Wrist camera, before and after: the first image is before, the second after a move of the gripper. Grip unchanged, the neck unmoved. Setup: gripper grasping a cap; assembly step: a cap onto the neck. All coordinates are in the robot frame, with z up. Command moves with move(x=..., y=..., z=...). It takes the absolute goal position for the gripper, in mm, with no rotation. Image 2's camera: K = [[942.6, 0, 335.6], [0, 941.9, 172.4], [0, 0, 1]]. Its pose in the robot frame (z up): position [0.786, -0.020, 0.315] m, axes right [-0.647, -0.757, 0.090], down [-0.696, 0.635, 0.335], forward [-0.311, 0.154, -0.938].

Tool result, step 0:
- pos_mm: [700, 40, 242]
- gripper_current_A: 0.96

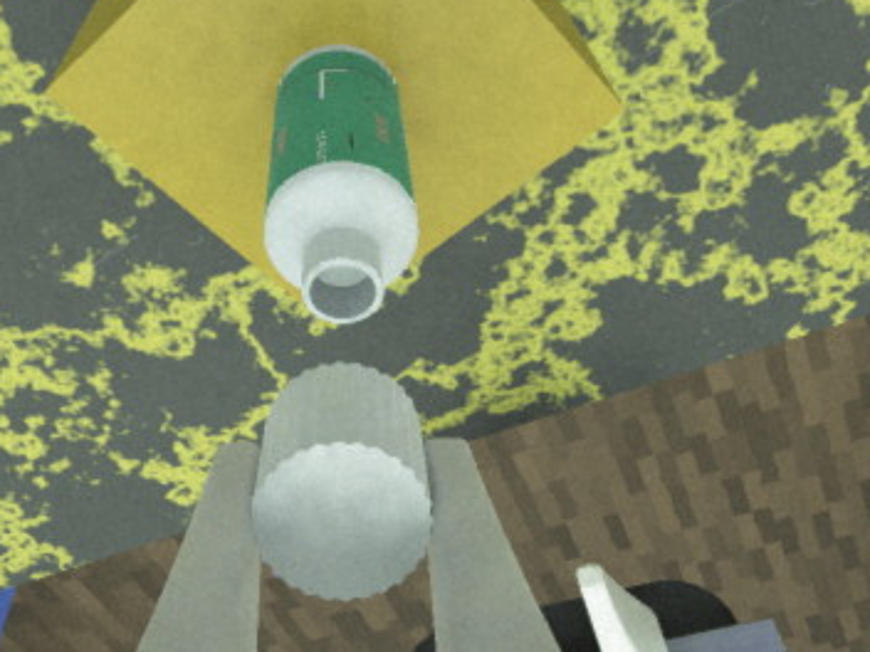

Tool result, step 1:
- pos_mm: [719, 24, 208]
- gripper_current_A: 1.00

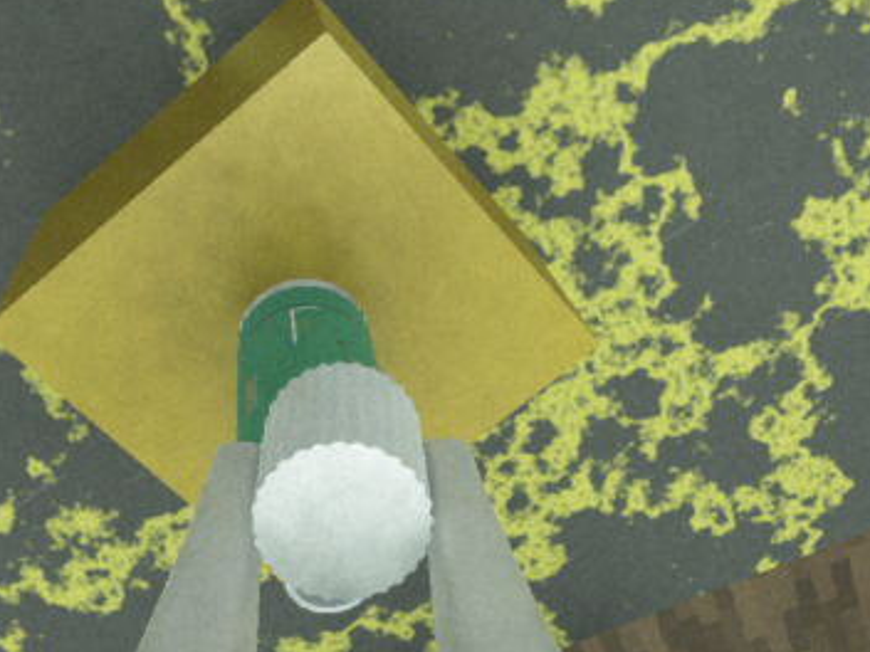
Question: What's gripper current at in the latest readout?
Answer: 1.00 A
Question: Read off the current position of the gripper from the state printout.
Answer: [719, 24, 208]
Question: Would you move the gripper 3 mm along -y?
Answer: move(x=719, y=21, z=208)
